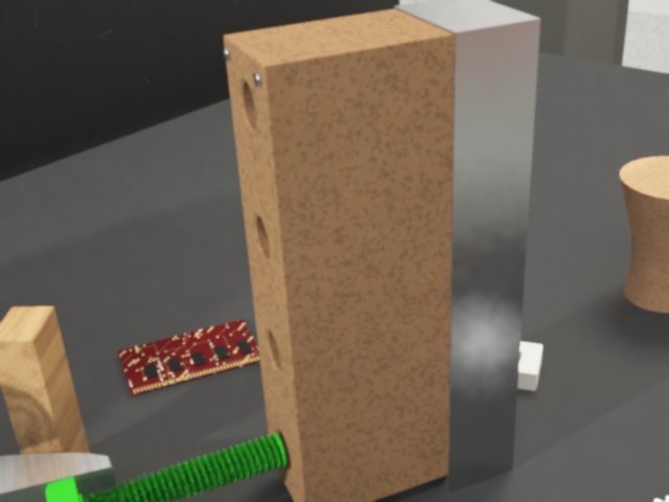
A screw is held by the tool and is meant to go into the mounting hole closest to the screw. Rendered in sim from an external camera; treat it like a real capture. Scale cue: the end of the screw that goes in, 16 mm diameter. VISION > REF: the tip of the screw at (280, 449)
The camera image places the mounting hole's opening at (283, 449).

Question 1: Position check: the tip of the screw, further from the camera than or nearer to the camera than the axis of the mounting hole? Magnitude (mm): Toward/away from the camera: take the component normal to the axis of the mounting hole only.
Unclear from this view: probably between 7.0 mm nearer and 3.0 mm further. A closer look or another angle would help.
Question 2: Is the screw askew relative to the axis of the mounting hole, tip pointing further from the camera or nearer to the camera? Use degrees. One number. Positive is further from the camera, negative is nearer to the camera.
0
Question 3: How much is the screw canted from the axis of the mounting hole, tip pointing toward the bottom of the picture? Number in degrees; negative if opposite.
0
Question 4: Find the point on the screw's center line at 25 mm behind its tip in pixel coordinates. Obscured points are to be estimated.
(227, 466)
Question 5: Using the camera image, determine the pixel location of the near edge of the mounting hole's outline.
(287, 448)
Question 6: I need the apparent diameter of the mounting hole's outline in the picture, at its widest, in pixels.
40
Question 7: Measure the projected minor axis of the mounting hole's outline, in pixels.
8
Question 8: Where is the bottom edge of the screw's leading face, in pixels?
(285, 465)
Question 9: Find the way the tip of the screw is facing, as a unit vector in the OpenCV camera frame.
[0.92, -0.23, 0.32]
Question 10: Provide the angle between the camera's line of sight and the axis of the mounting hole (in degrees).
78
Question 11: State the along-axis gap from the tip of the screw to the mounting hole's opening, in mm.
1.1
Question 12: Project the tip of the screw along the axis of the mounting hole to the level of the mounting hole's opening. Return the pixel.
(283, 448)
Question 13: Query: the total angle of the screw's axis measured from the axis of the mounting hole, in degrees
0
